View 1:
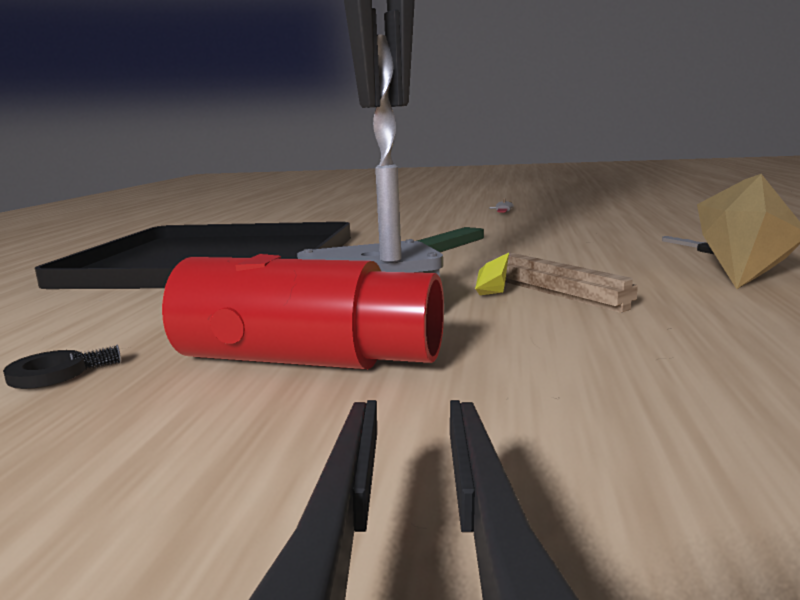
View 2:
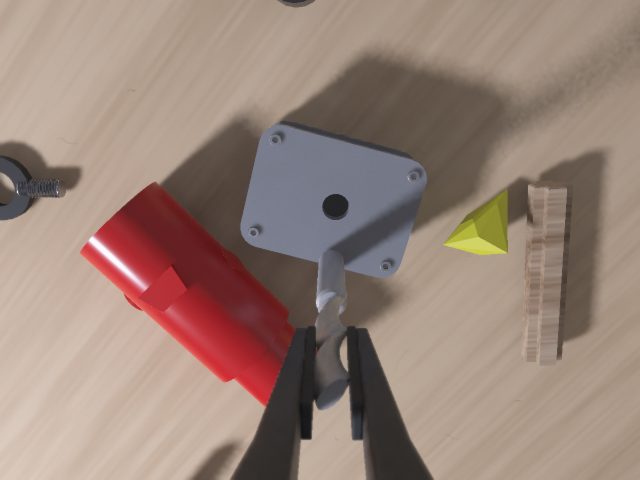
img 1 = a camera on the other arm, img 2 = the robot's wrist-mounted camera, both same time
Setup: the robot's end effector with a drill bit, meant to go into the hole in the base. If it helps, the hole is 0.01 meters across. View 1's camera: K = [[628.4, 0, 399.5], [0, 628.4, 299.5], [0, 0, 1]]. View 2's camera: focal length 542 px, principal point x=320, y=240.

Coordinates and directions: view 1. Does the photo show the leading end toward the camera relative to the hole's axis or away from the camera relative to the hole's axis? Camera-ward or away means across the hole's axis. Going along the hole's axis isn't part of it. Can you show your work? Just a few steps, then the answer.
View 1: leading end at x=391, y=260, hole at x=371, y=253
View 2: leading end at x=331, y=261, hole at x=335, y=207
Let g be the gap along the axis, d the offset away from view 1's camera, and s the offset to the right in view 1
s ≈ 8.6 mm
In view 1 it looks -3.4 mm out along the axis: 0.98 g + 0.21 d = -3.4
In view 2 it looks 20.4 mm out along the axis: 0.22 g - 0.84 d + 0.5 s = 20.4
Solving: g = 0.6 mm, d = -19.0 mm
Final answer: toward
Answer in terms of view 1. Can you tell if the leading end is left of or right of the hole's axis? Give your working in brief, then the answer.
Leading end at x=391, y=260, hole at x=371, y=253
Gap along the axis ≈ 0.5 mm
Pushed straight in, it lands at x=391, y=261
Its miss has a component of 19.0 px right
Scale that way ≈ 2.2 px/mm
Offset = 19.0 / 2.2 = 8.6 mm
Final answer: right
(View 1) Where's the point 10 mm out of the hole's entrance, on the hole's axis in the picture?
x=370, y=232
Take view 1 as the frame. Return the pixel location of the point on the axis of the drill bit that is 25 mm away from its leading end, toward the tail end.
x=388, y=203
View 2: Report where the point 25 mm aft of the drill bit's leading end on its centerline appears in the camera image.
x=331, y=284
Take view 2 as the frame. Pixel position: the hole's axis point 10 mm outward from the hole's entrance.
x=335, y=213
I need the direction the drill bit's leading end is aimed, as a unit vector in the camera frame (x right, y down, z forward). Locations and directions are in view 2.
[0.02, -0.28, 0.96]
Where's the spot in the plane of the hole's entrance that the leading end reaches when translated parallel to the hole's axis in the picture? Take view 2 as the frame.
x=331, y=260
